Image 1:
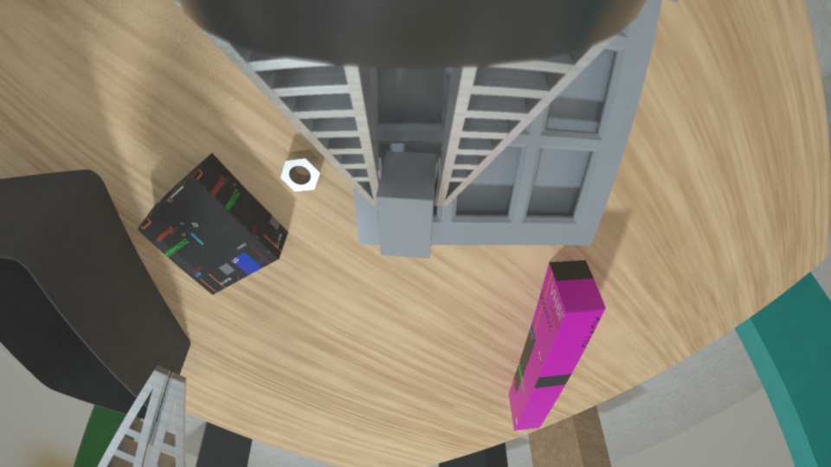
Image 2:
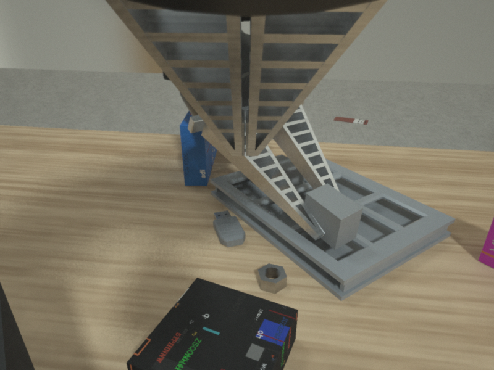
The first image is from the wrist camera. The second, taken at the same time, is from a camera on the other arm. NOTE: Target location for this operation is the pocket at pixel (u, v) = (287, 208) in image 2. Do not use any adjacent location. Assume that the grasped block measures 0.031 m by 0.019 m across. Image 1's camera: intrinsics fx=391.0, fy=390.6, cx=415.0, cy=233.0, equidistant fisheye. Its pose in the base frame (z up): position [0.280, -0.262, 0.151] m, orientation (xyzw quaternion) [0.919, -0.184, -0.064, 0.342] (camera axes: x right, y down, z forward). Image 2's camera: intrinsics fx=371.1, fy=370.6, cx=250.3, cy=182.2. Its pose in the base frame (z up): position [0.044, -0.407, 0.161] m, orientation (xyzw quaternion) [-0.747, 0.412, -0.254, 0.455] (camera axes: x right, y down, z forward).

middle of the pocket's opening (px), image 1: (410, 81)
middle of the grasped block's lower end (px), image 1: (411, 183)
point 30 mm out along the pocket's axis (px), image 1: (410, 113)
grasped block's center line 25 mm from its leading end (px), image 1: (405, 228)
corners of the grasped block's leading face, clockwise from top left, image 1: (386, 150), (436, 153), (433, 211), (389, 208)
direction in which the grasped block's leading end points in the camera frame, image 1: [0.08, -0.74, 0.66]
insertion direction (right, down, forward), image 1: [-0.01, -0.65, 0.76]
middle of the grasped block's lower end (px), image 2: (328, 230)
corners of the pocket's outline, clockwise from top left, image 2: (260, 203), (284, 194), (316, 214), (290, 225)
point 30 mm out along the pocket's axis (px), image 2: (289, 173)
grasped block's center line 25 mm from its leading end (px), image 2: (333, 201)
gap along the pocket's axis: 4.1 mm
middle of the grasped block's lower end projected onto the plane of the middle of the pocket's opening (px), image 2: (327, 235)
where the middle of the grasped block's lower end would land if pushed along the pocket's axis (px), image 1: (411, 177)

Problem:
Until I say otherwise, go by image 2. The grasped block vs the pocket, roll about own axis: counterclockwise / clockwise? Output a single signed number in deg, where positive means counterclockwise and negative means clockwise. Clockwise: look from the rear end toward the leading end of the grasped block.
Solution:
0

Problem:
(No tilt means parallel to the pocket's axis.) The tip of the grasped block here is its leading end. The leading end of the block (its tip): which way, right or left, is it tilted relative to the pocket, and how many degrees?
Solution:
Left, 2°

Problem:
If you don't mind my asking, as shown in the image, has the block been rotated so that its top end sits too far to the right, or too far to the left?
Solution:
Its top end sits 2° too far to the right.

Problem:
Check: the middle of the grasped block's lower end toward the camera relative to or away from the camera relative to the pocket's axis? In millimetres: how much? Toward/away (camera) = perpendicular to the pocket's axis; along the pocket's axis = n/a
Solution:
toward, 29.0 mm

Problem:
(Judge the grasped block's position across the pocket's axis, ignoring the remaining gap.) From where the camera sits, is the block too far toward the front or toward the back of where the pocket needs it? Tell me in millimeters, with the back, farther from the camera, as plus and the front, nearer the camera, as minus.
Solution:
-29.0 mm

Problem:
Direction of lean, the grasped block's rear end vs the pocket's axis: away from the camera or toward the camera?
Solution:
toward

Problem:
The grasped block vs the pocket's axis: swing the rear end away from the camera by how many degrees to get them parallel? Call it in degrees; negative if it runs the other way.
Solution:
9

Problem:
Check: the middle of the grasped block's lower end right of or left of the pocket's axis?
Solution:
right

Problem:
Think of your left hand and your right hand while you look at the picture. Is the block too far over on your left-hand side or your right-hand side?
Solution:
It's too far over on the right-hand side.
